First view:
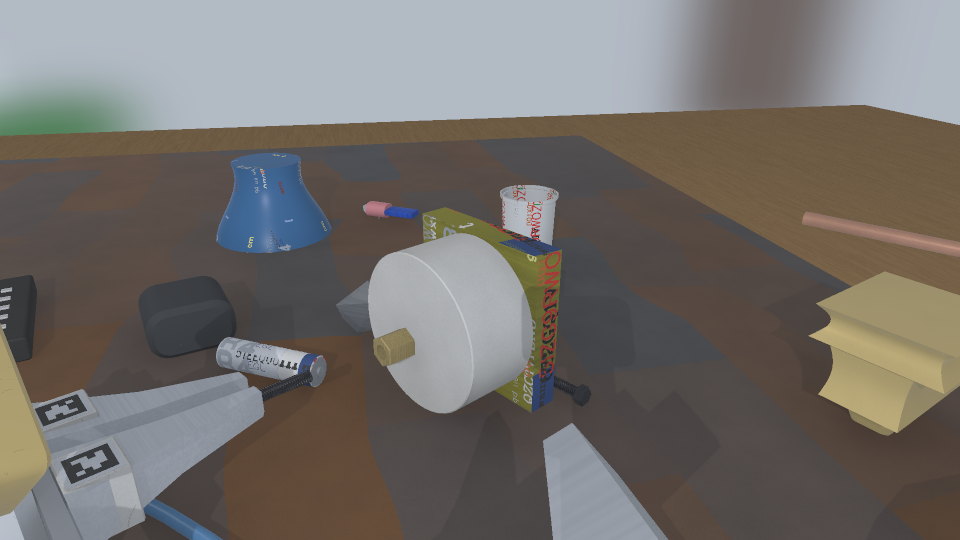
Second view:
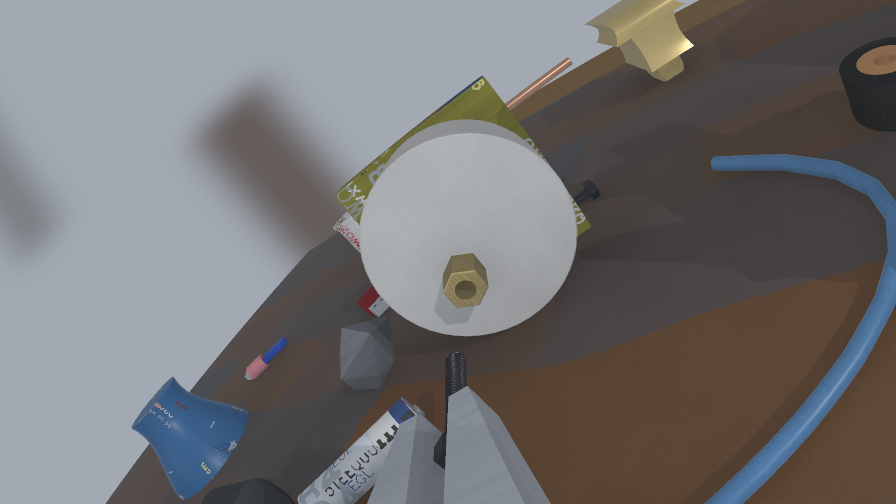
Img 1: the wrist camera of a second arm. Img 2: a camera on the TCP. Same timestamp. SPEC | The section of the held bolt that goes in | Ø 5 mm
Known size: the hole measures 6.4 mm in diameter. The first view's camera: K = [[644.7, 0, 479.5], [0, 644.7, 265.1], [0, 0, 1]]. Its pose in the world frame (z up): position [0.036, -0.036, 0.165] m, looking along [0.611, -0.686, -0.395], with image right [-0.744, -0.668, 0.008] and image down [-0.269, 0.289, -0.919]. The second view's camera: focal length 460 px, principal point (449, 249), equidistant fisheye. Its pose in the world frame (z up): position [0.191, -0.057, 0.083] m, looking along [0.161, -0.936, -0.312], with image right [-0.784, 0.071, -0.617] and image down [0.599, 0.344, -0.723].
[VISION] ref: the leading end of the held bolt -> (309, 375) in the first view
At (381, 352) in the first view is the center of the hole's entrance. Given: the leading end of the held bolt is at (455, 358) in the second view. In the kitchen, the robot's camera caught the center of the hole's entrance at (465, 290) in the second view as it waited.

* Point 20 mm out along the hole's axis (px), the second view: (468, 327)

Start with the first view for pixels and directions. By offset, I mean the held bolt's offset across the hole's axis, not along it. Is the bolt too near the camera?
No

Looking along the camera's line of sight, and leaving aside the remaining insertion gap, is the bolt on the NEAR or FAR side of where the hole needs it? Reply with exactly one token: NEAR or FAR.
FAR
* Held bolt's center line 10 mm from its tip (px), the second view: (456, 385)
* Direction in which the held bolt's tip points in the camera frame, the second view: [0.00, -0.40, 0.92]
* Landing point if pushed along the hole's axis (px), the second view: (454, 298)
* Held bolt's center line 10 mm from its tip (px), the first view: (285, 385)
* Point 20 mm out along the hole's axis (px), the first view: (338, 370)
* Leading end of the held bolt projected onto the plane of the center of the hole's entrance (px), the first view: (375, 348)

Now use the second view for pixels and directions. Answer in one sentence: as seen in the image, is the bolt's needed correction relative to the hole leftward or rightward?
Its needed correction is rightward.

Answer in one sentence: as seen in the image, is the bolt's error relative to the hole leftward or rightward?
Its error is leftward.
